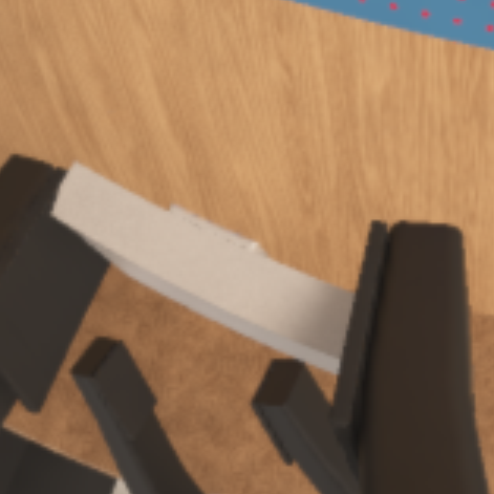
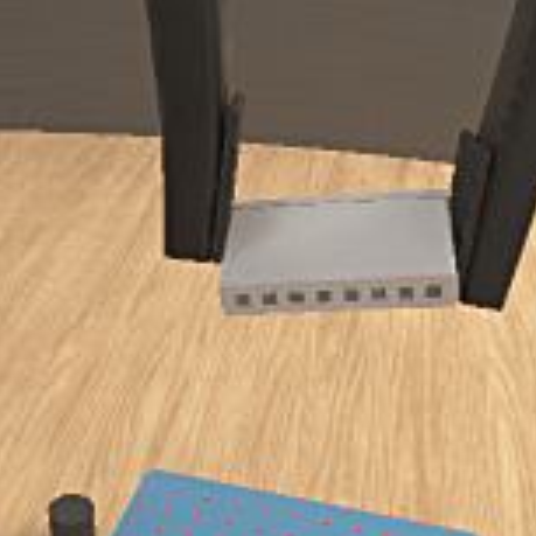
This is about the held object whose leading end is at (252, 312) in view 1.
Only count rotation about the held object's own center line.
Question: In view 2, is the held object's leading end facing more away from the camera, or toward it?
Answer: Toward

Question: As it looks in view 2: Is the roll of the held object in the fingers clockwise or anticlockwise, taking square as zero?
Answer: Anticlockwise

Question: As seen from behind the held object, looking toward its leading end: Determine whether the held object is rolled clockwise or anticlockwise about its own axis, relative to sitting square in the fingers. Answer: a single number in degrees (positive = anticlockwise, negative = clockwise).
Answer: -15
